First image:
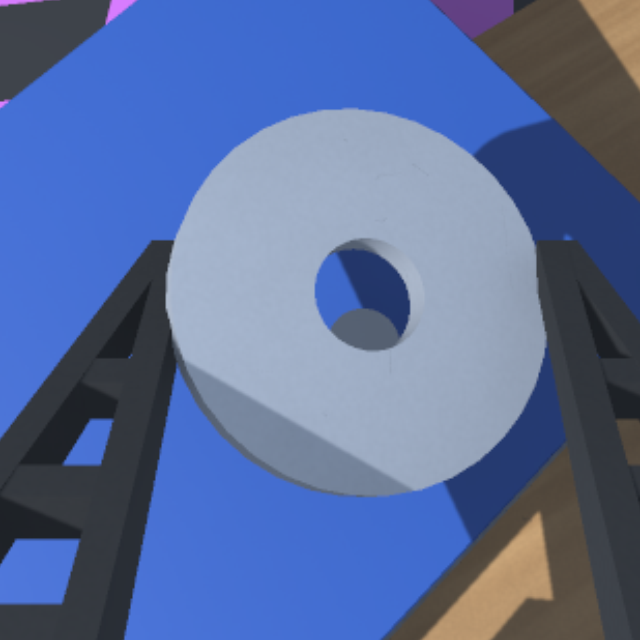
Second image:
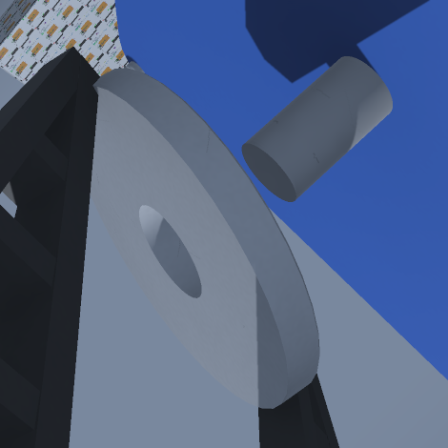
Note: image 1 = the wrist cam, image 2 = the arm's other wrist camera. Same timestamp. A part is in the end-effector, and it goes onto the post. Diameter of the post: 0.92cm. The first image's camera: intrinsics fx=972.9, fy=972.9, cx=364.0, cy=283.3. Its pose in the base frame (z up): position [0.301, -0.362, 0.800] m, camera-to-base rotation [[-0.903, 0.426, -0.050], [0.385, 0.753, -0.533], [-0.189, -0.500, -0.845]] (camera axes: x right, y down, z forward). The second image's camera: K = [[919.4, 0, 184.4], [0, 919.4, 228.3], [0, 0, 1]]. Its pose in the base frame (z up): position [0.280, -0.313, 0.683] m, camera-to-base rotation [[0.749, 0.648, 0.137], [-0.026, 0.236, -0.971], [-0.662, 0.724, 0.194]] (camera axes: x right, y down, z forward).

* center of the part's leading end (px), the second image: [201, 232]
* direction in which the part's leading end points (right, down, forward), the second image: [0.81, -0.50, 0.31]
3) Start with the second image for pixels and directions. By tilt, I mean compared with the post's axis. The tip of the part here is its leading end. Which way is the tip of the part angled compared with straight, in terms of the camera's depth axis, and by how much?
Away from the camera, 5.5°
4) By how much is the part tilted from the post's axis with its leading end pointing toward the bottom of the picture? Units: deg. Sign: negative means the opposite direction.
9.7
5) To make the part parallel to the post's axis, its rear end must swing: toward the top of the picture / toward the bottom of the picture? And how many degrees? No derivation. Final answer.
down, 9.7 deg
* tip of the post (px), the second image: [268, 173]
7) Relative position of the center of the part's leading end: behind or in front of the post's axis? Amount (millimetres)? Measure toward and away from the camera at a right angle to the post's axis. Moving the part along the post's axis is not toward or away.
behind, 3.6 mm
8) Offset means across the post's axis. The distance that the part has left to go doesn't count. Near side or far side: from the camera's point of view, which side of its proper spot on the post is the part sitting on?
Far side
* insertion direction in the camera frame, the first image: [-0.11, 0.23, 0.97]
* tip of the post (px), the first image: [363, 344]
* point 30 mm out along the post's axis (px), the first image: [399, 292]
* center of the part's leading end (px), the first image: [358, 302]
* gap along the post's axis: 10.2 mm
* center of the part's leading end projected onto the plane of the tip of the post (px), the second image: [260, 178]
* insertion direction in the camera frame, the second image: [0.72, -0.65, 0.22]
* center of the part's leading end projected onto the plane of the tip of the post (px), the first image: [349, 319]
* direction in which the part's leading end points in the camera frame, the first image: [-0.30, 0.23, 0.93]
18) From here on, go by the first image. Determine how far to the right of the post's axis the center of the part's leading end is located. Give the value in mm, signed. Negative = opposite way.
-1.8
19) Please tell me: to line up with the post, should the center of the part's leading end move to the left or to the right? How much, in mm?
right, 1.8 mm
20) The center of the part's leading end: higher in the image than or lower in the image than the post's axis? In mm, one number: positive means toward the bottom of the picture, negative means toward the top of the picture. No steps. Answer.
-3.1
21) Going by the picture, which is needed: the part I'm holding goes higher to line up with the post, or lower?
lower
